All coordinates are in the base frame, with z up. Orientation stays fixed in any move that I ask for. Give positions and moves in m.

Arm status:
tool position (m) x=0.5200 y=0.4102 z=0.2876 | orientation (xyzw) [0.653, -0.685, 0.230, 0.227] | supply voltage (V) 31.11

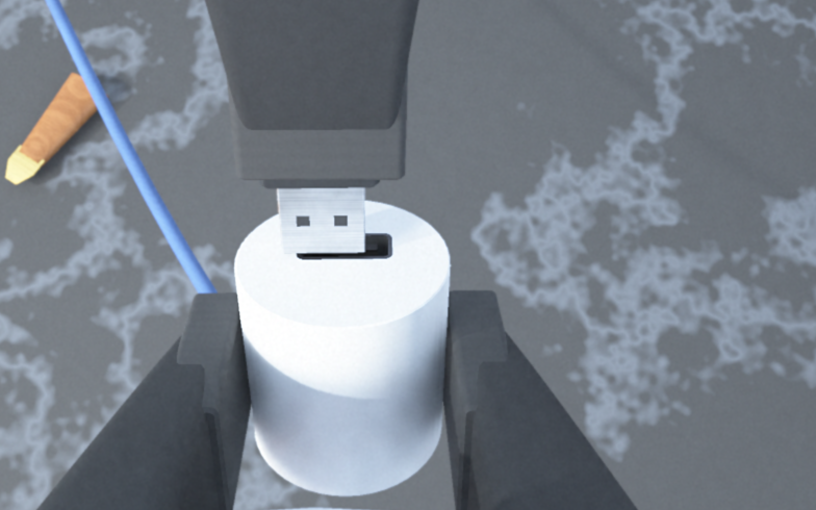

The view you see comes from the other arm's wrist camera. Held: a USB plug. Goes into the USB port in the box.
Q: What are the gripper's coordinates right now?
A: x=0.5200 y=0.4102 z=0.2876
